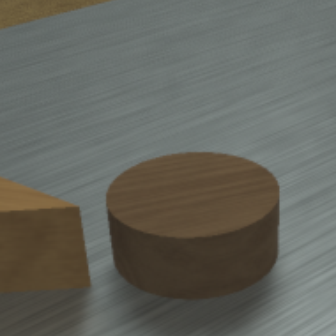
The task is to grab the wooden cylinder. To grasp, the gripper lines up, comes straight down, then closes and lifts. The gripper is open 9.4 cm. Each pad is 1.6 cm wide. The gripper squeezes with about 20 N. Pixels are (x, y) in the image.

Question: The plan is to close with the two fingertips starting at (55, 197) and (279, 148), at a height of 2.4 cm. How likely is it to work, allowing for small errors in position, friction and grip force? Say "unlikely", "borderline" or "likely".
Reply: borderline
